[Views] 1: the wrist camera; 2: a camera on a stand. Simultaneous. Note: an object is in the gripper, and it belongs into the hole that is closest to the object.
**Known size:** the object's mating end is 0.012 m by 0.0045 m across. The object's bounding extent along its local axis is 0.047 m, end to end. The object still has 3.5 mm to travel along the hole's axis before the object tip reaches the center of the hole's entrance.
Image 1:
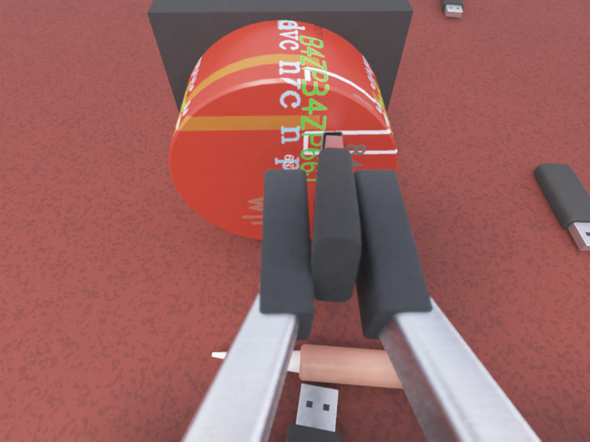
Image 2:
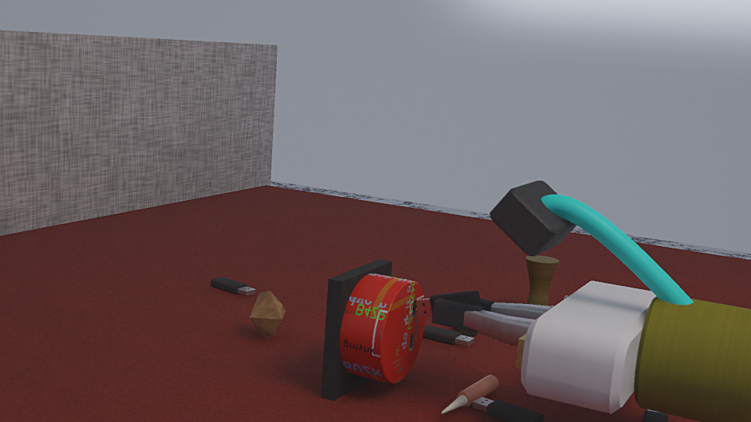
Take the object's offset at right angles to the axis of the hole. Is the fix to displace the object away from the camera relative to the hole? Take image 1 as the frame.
Yes

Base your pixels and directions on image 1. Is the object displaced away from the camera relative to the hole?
No

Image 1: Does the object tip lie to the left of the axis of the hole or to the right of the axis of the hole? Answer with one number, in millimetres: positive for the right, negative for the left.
0

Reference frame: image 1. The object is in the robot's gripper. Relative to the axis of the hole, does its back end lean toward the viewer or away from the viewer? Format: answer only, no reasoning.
Toward

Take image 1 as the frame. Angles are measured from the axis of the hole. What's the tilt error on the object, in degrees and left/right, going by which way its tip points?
3° right

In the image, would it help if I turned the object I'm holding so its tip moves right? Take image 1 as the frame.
No

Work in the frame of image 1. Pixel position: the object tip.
(332, 155)

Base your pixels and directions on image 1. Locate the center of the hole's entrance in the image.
(330, 149)

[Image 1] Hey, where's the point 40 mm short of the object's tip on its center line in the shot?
(333, 247)

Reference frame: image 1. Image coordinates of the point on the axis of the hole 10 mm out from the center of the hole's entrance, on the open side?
(333, 174)

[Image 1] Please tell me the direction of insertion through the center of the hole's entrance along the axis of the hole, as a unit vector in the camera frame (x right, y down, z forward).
[-0.02, -0.81, 0.59]

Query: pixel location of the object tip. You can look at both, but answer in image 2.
(419, 308)

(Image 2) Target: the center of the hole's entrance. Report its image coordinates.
(414, 308)

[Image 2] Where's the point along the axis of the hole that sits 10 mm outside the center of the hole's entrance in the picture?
(427, 311)

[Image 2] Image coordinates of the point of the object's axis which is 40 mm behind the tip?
(469, 303)

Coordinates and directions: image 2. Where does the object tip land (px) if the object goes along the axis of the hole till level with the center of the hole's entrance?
(414, 307)

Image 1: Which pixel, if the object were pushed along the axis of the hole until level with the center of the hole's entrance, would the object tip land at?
(331, 147)

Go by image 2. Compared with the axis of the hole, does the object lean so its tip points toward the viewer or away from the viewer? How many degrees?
Away, 11 degrees

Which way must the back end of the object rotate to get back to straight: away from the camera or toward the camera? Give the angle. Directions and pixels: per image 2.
Away from the camera, 11°
